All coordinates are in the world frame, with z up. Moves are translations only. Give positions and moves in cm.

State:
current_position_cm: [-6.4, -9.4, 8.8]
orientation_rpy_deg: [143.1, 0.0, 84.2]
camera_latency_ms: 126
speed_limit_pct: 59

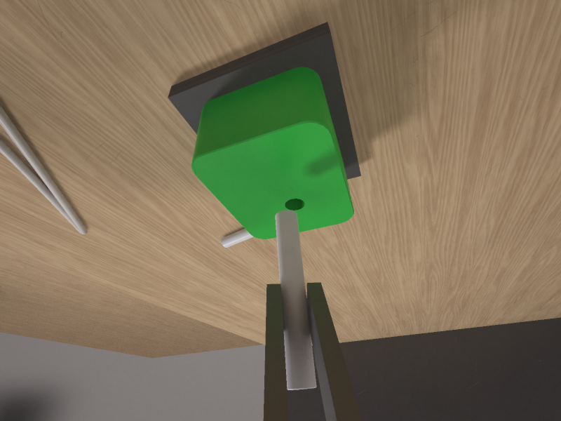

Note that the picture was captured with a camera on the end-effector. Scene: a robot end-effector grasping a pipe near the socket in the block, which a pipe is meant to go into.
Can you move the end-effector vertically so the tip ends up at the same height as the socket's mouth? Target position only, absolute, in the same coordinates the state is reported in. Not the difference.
[-6.4, -9.4, 7.3]
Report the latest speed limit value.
59%
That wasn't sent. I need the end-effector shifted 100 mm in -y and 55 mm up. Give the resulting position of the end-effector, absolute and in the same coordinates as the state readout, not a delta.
[-6.4, -19.4, 14.3]
